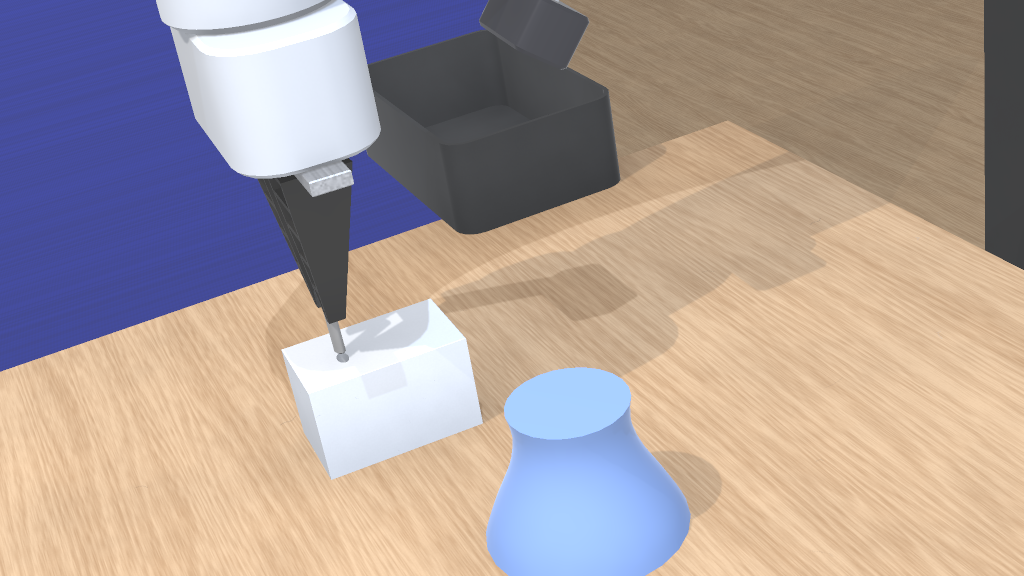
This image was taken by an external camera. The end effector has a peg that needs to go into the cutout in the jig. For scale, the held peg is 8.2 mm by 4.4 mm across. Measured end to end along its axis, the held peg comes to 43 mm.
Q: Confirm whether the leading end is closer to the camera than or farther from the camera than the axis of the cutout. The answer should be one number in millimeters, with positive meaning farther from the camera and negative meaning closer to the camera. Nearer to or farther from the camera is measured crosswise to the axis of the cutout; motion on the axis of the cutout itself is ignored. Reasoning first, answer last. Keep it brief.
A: Leading end at [340, 351], cutout at [342, 357]
Gap along the axis ≈ 2.3 mm
Pushed straight in, it lands at [341, 356]
Its miss has a component of 1.8 px farther from the camera
Scale that way ≈ 1.16 px/mm
Offset = 1.8 / 1.16 = 1.6 mm
Answer: 1.6

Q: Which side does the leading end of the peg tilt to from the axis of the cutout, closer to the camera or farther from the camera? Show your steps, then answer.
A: If it were straight, the peg would be seen about 61° from end-on
It's seen about 72° from end-on
Its tail end leans 72 - 61 = 11° farther from the camera, so its leading end points closer to the camera
Answer: Closer

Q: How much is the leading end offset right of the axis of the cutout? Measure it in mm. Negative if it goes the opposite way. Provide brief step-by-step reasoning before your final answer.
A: Leading end at [340, 351], cutout at [342, 357]
Gap along the axis ≈ 2.3 mm
Pushed straight in, it lands at [341, 356]
Its miss has a component of 0.9 px left
Scale that way ≈ 2.39 px/mm
Offset = 0.9 / 2.39 = 0.4 mm
Answer: -0.4

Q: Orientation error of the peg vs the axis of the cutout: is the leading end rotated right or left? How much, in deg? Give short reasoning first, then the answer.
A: Leading end at [340, 351]
10 mm back along its center line: [334, 329]
If it were straight, that would be at [335, 331]
The difference has a component of 0.7 px left
At about 2.41 px/mm, that's 0.7 / 2.41 = 0.3 mm
Its tail end leans asin(0.3 / 10) = 2° that way, so its leading end points right
Answer: 2 degrees right

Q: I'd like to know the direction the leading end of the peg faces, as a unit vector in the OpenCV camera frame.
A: [0.22, 0.93, 0.30]
